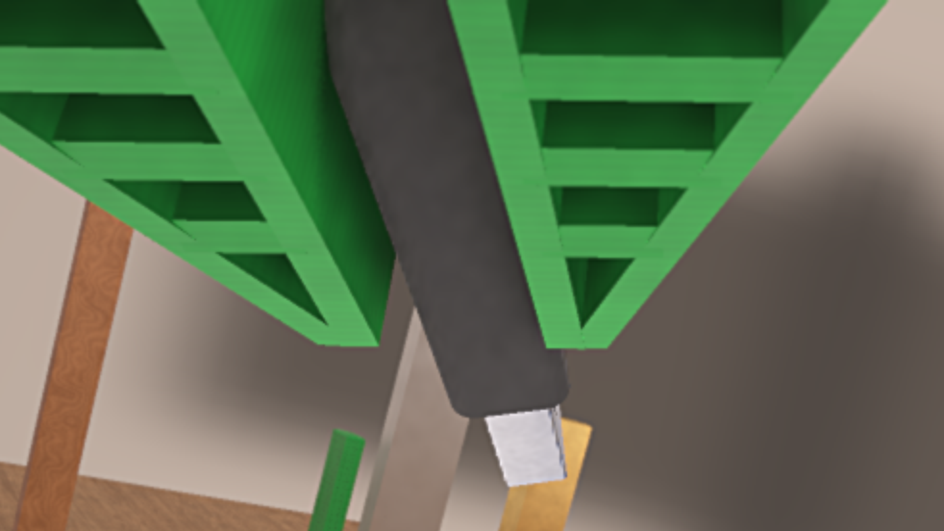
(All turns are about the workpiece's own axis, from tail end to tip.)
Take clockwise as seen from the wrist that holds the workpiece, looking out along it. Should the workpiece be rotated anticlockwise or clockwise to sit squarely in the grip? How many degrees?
Clockwise, 10 degrees
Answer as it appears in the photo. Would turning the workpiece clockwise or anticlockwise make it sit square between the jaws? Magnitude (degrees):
Clockwise, 10 degrees
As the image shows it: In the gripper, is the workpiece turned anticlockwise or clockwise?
Anticlockwise
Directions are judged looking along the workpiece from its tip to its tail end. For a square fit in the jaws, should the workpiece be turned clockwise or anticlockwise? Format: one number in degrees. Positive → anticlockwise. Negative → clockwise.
10
